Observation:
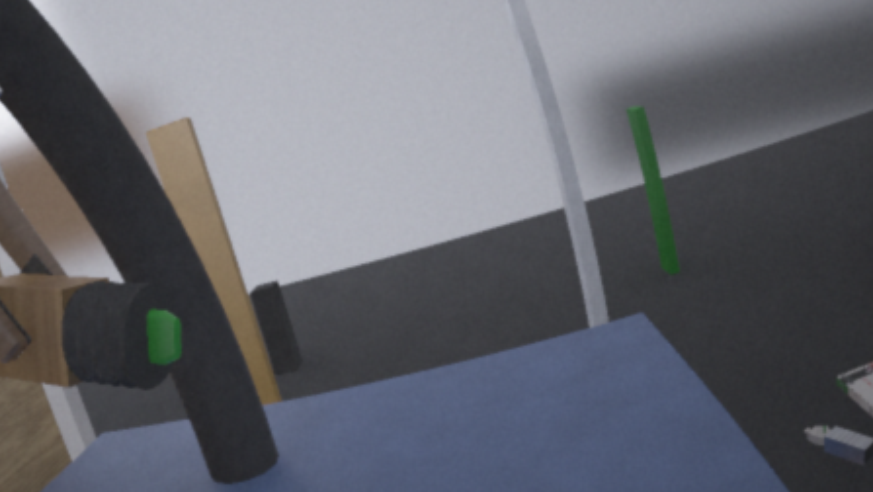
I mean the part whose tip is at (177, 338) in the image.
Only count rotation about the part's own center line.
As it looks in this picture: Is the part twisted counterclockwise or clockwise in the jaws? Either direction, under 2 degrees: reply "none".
Clockwise
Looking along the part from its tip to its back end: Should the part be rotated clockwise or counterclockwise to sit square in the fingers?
Counterclockwise
